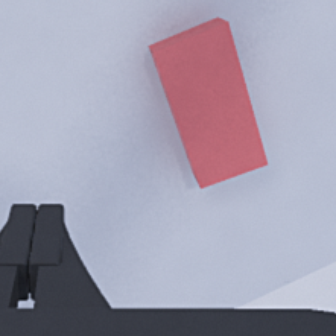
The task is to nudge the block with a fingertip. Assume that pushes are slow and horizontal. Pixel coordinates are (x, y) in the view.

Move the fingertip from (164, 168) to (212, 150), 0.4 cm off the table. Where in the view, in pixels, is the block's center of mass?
(209, 106)

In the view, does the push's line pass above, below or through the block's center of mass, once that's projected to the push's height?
Below it

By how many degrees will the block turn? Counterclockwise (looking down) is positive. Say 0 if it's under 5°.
24
